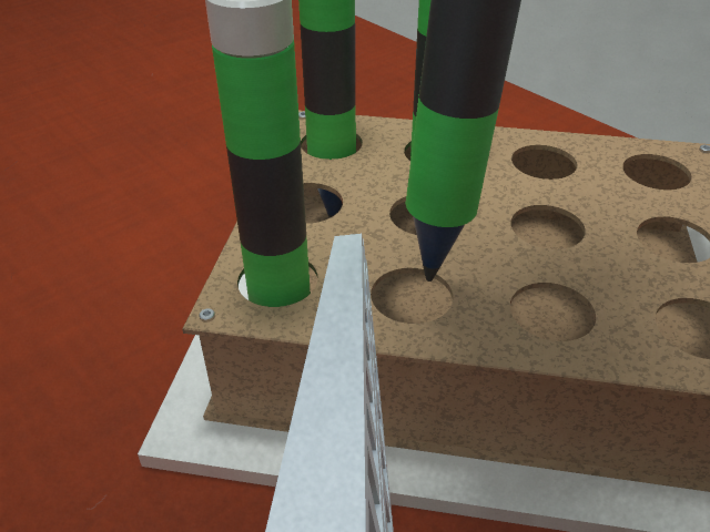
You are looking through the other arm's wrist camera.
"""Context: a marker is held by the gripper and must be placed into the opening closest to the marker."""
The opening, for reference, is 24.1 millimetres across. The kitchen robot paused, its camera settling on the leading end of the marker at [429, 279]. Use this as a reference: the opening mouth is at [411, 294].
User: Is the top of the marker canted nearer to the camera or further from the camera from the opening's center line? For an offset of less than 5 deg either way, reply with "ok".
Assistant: ok
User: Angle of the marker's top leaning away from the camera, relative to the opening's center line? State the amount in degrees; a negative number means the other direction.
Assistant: 1
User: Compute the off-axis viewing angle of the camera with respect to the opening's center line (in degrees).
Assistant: 47 deg
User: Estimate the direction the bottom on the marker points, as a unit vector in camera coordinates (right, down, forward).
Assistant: [-0.06, 0.76, 0.64]
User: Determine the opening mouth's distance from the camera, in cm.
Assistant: 20.5 cm
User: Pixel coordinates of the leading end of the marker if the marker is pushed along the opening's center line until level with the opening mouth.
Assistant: [427, 295]
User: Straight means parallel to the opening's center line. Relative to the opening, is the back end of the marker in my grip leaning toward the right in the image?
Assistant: Yes
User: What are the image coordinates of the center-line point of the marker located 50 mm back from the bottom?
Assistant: [455, 123]
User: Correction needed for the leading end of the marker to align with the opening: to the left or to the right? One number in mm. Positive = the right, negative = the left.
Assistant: -4.7
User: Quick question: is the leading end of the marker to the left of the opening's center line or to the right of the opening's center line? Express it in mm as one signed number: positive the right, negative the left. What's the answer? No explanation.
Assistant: 4.7
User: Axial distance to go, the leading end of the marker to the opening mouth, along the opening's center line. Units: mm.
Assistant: 6.2 mm
